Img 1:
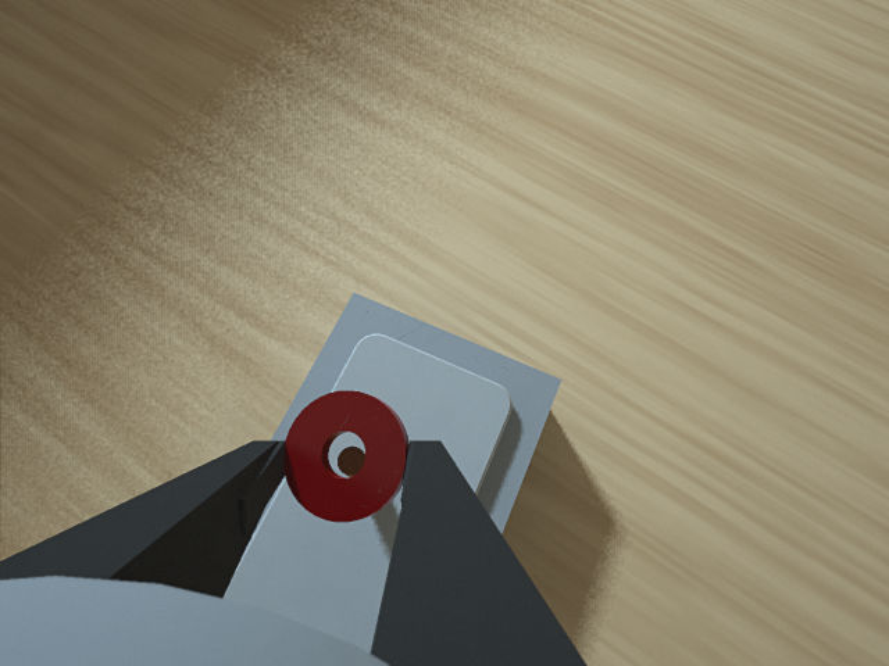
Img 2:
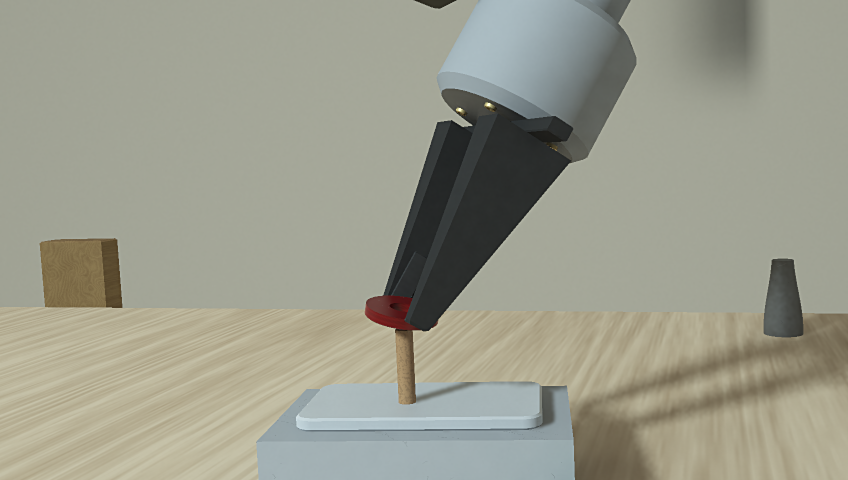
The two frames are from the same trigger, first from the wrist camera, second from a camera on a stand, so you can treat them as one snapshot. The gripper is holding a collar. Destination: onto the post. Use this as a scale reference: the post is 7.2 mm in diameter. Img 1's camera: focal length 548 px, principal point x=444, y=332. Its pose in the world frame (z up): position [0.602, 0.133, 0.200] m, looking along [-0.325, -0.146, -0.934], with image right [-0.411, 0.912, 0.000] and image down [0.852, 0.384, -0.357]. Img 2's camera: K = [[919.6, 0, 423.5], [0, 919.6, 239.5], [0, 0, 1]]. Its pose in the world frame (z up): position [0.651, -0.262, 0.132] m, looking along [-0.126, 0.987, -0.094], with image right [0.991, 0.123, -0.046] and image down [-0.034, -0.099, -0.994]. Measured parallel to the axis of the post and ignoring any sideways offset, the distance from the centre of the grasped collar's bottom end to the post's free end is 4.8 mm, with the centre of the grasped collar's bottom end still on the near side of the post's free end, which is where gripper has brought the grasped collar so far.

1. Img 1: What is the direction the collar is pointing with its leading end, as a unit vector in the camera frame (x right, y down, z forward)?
[0.18, 0.21, 0.96]

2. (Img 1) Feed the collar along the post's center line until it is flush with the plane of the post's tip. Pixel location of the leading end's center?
x=353, y=457

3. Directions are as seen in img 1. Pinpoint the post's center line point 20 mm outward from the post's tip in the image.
x=336, y=447

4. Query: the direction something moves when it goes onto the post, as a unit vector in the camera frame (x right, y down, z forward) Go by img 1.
[0.00, 0.36, 0.93]

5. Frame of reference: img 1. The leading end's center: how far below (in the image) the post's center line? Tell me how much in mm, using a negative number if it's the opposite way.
-1

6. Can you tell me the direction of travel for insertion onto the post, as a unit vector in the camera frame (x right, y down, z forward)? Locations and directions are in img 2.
[0.05, 0.99, 0.09]

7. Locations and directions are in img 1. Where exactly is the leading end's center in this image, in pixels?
x=349, y=454

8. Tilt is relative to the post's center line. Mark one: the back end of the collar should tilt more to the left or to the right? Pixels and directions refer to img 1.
right

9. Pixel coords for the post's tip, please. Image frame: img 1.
x=351, y=460

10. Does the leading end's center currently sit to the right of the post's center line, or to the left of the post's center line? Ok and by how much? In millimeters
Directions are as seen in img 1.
0 mm

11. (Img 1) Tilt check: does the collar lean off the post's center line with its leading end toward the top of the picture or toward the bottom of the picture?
up

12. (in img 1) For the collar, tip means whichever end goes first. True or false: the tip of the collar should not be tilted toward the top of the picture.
True

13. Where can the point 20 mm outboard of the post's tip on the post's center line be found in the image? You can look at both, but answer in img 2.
x=401, y=280

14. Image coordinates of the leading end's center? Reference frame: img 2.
x=401, y=317

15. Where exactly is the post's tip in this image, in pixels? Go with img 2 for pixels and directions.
x=403, y=329

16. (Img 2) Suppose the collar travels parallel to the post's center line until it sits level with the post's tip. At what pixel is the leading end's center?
x=401, y=329

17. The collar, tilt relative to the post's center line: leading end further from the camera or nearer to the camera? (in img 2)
further

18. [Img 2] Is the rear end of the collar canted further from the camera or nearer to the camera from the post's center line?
nearer
